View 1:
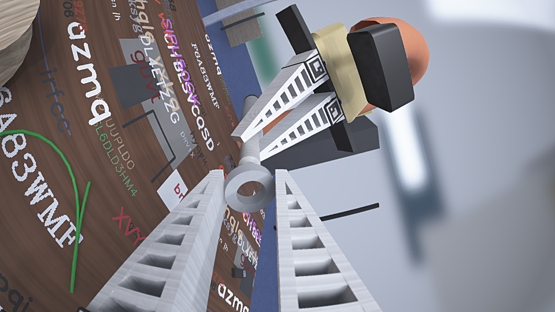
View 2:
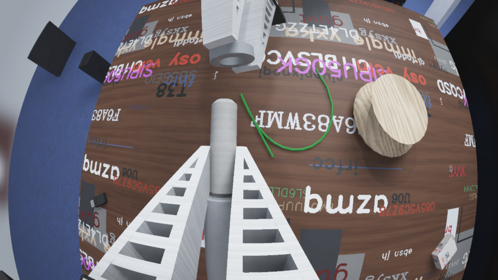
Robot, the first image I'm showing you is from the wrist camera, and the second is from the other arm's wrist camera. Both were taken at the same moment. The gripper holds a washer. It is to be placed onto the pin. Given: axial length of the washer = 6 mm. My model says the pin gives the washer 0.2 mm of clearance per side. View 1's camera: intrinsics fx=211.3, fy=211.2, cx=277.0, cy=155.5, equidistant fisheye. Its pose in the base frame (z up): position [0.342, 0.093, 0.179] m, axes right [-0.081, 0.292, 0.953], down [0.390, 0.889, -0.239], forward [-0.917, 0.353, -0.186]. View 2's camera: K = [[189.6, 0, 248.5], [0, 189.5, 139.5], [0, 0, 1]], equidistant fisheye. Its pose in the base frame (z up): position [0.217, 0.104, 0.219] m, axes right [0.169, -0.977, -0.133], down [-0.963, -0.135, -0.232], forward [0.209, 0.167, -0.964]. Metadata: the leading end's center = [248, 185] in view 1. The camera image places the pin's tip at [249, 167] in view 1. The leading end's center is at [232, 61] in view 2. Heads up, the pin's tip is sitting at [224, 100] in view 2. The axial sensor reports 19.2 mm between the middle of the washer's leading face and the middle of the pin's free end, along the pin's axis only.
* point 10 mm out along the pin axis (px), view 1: [249, 179]
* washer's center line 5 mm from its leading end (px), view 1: [250, 192]
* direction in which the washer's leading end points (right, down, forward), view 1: [-0.30, -0.45, 0.84]
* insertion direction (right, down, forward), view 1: [-0.10, -0.47, 0.88]
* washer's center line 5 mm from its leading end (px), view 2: [231, 51]
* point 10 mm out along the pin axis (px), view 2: [225, 80]
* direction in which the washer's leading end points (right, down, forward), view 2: [0.08, 0.99, 0.10]
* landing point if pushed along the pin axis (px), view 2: [230, 99]
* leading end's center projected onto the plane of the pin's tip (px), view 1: [249, 162]
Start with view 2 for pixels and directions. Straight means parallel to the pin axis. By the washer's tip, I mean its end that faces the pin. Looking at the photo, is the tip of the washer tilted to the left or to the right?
To the right.
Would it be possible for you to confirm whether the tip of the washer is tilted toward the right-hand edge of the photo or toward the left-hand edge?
It is tilted toward the right-hand edge.
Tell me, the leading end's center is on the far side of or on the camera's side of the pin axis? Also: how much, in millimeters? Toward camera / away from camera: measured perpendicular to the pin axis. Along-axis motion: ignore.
camera's side, 2 mm
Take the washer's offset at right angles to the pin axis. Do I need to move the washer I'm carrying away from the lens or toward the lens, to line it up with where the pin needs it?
I need to move it away from the lens.
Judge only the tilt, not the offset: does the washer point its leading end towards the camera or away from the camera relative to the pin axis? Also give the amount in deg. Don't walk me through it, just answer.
away, 10 degrees
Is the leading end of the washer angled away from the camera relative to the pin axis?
yes
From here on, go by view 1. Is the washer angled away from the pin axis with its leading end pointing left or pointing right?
left
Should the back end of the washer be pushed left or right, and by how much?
Left, 12°
